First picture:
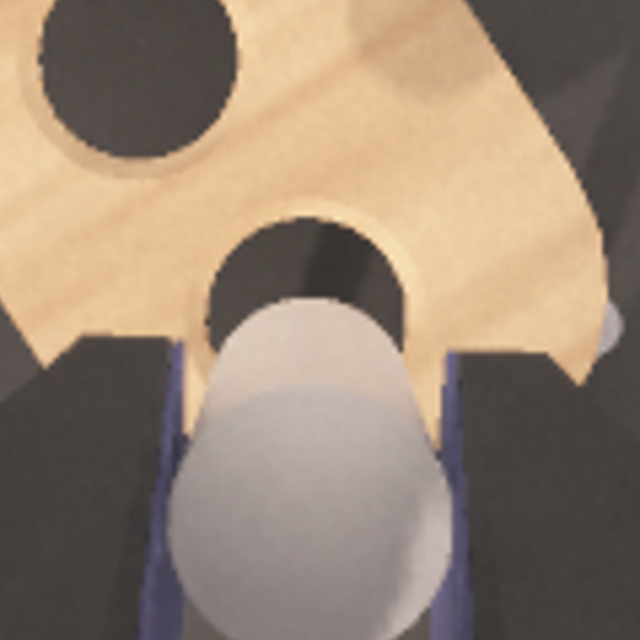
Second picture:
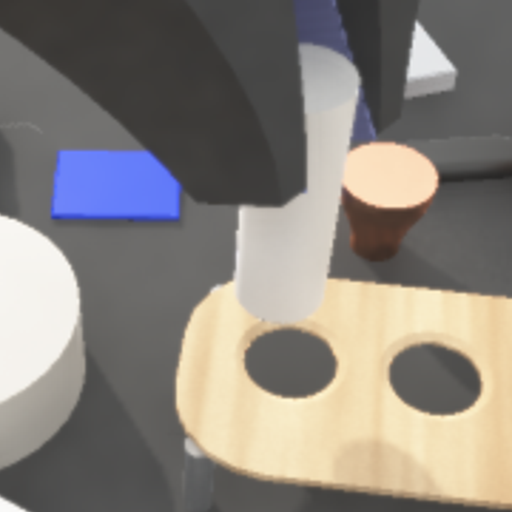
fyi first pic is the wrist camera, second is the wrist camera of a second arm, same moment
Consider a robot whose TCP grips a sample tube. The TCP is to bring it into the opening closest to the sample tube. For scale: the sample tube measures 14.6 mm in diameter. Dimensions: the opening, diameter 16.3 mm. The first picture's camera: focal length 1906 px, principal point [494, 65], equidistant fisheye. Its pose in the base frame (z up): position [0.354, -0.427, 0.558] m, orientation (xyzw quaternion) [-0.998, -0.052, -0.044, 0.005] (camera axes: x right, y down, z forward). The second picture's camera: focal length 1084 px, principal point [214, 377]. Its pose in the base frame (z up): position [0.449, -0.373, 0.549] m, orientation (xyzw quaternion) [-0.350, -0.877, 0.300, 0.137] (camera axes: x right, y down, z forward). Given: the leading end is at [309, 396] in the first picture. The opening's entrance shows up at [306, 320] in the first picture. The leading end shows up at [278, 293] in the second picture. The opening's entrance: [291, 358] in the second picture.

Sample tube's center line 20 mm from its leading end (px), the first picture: [310, 446]
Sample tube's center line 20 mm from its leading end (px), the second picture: [289, 202]
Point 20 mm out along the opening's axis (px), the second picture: [302, 277]
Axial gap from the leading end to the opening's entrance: 14 mm
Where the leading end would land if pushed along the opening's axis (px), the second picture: [272, 348]
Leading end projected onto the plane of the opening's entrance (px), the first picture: [311, 367]
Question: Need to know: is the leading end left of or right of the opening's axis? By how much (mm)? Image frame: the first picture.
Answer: 0 mm
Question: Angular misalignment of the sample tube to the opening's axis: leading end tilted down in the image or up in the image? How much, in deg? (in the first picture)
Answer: 0.5° down
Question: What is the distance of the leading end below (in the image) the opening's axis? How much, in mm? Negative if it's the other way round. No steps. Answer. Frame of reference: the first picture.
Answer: 4
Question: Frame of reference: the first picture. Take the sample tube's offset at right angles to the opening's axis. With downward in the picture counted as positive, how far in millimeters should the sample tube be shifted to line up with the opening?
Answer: -4 mm
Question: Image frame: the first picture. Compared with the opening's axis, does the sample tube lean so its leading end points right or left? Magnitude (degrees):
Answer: 0.5° left
